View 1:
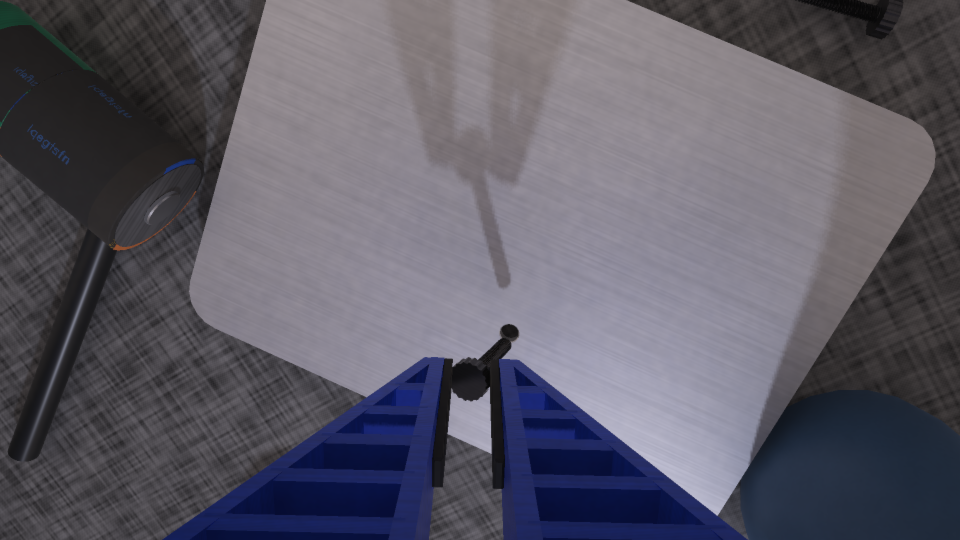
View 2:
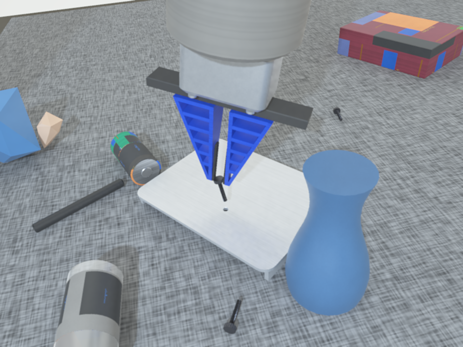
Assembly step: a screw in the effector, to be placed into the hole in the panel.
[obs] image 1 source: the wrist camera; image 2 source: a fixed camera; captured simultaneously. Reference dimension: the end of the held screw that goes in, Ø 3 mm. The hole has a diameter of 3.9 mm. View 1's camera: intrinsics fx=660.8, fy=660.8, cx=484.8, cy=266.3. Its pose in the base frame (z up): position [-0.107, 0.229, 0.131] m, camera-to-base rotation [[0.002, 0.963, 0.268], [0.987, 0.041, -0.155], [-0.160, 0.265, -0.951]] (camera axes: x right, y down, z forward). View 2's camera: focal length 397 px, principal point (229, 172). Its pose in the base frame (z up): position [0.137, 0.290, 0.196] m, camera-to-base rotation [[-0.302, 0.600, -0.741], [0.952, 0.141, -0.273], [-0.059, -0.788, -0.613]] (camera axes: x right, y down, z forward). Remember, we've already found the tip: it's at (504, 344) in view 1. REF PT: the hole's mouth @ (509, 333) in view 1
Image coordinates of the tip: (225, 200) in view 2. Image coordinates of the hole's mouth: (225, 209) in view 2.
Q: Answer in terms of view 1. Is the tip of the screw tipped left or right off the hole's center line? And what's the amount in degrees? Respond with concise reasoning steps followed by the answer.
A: Tip at (504, 344)
10 mm back along its center line: (486, 362)
If it were straight, that would be at (497, 364)
The difference has a component of 11.2 px left
At about 5.43 px/mm, that's 11.2 / 5.43 = 2.1 mm
Its rear end leans asin(2.1 / 10) = 12° that way, so its tip points right
Answer: Right, 12 degrees
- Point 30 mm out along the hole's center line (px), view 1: (486, 398)
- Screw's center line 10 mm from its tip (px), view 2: (221, 189)
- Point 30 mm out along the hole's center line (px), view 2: (222, 176)
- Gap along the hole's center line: 7.8 mm
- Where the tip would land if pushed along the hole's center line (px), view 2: (226, 208)
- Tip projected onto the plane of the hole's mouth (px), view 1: (509, 330)
